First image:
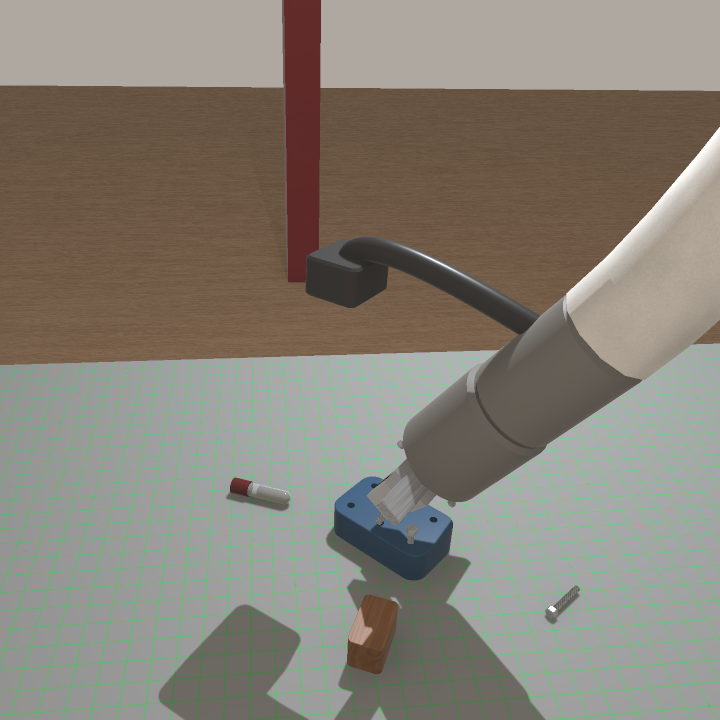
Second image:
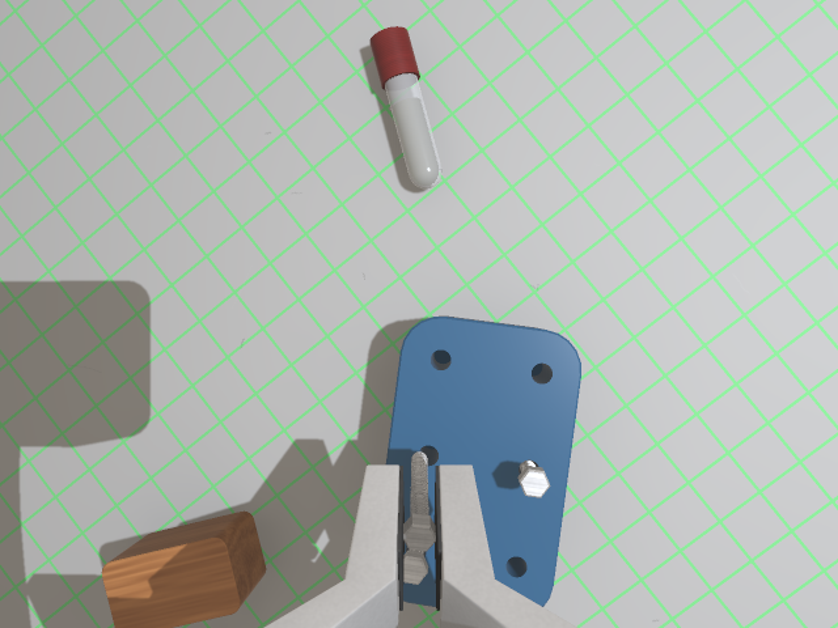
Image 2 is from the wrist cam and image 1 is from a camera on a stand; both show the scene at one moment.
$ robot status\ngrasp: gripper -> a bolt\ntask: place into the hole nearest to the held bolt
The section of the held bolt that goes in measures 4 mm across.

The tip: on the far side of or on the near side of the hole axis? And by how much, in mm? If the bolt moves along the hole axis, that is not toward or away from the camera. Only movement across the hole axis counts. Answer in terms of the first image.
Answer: Near side, 2.0 mm
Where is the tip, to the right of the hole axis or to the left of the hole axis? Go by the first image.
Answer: Left
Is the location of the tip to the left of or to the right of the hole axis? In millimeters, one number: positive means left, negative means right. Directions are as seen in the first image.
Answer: 0.9
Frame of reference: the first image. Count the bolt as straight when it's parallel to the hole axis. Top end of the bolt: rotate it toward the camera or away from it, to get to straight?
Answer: Away
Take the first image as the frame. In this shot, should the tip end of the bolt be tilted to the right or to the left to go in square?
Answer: It should be tilted to the right.
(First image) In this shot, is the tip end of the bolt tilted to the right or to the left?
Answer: It's tilted to the left.
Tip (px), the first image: [378, 522]
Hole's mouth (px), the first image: [380, 522]
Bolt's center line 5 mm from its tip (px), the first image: [381, 517]
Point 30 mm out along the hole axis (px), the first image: [382, 487]
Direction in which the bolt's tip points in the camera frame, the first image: [-0.33, 0.74, 0.59]
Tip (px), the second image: [419, 458]
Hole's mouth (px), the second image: [428, 455]
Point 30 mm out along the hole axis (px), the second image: [420, 491]
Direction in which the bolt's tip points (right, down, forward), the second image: [0.00, -0.31, 0.95]
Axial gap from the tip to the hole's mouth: 2.1 mm
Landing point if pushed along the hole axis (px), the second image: [419, 456]
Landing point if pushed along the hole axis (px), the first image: [378, 524]
